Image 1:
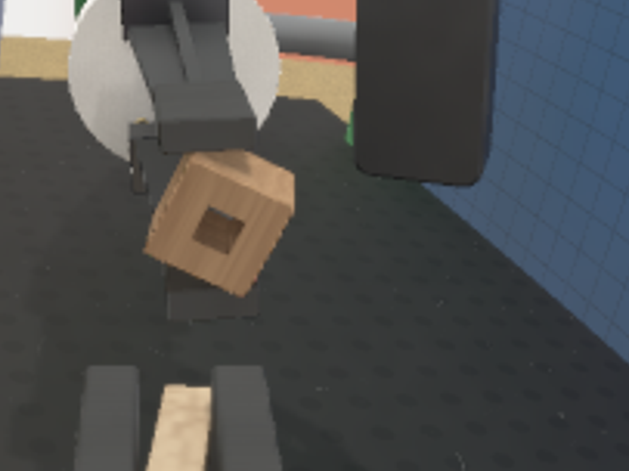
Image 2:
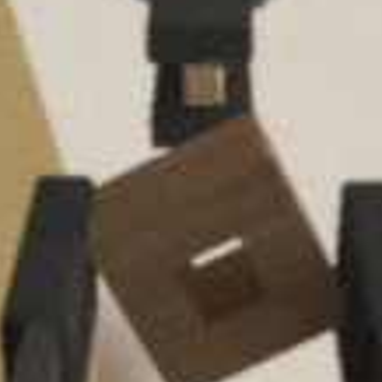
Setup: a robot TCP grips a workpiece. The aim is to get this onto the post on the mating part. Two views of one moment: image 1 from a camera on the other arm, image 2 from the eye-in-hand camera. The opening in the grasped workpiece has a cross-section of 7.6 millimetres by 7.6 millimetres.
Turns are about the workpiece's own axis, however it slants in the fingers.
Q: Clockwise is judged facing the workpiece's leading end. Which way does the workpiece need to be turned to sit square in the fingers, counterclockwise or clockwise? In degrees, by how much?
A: counterclockwise, 27°
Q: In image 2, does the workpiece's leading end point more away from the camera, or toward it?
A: away
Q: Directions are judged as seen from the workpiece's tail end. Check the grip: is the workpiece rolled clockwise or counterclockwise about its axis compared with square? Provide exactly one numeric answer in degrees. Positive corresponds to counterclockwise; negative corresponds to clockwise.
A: +27
